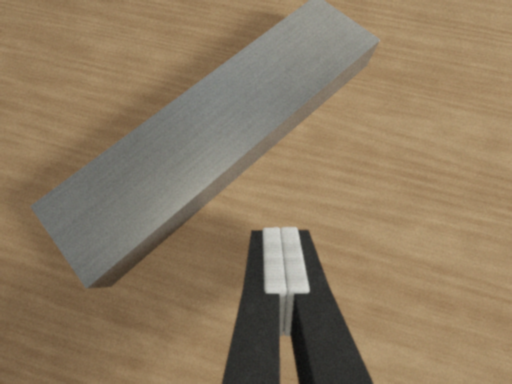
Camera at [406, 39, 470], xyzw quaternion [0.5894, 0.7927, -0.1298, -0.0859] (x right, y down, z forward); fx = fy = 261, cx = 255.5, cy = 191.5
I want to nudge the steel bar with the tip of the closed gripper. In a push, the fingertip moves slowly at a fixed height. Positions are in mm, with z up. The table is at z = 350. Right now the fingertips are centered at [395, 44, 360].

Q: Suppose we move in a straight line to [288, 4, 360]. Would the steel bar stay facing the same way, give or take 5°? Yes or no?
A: No

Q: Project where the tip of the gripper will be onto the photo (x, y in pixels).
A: [259, 37]

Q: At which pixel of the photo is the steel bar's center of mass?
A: [225, 124]

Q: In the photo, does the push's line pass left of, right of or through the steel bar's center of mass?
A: Right of it
